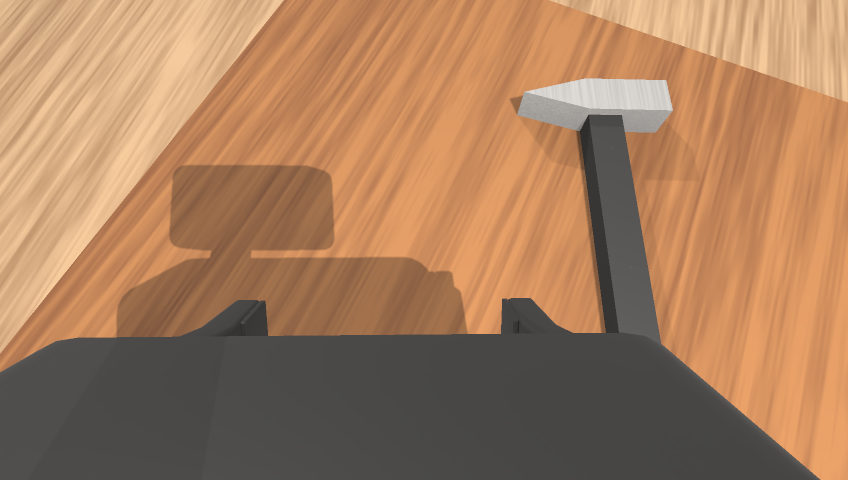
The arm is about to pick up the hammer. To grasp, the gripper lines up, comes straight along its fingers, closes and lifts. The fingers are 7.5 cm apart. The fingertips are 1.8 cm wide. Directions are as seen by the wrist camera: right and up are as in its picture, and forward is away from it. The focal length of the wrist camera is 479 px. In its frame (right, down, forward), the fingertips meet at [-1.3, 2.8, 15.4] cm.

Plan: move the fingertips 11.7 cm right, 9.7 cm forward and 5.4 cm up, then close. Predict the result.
It's held firmly, and lifts cleanly.
